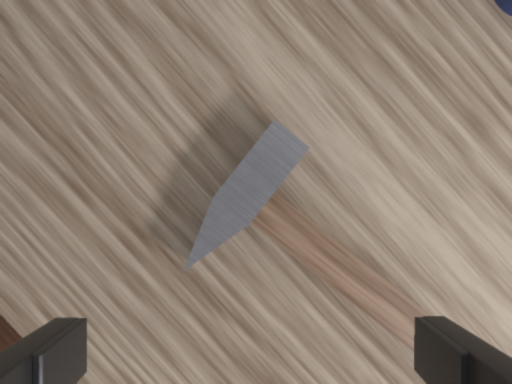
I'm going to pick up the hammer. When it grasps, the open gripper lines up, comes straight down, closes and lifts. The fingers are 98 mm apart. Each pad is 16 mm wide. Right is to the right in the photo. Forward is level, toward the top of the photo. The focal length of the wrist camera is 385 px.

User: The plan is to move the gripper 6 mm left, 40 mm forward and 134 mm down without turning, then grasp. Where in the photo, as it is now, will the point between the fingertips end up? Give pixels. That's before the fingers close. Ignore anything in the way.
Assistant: [241, 198]

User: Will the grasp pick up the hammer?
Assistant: No.
